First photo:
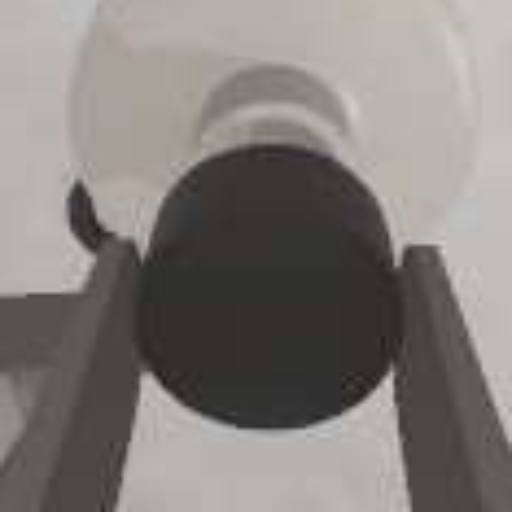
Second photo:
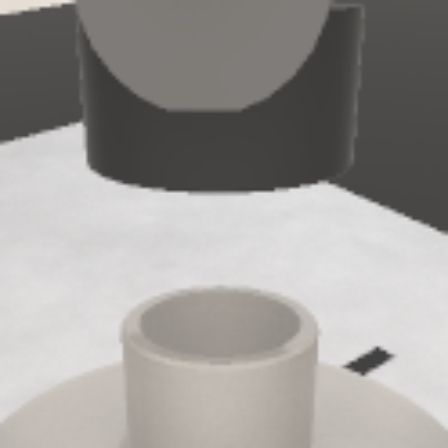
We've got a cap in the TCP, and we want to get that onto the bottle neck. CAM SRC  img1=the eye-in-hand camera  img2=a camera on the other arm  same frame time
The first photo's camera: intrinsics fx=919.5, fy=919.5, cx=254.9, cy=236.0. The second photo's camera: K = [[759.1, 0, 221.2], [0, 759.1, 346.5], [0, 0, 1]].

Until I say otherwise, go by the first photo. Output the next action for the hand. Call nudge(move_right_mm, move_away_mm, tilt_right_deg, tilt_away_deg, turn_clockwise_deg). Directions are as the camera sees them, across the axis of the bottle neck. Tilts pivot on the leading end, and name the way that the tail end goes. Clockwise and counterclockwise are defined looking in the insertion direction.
nudge(0.0, 0.0, 0, 0, 0)
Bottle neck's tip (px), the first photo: (271, 184)
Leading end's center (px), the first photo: (270, 252)
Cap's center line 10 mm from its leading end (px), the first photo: (269, 297)
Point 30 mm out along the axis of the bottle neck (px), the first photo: (268, 301)
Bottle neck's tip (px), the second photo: (220, 320)
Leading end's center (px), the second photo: (219, 160)
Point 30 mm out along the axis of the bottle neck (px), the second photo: (219, 54)
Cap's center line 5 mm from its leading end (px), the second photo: (219, 112)
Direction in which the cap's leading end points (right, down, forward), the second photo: [0.00, 0.90, 0.44]
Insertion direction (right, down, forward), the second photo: [0.00, 0.90, 0.44]
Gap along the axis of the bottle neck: 19.2 mm
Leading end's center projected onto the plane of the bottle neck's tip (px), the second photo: (220, 320)
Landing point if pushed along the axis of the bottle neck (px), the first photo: (271, 184)
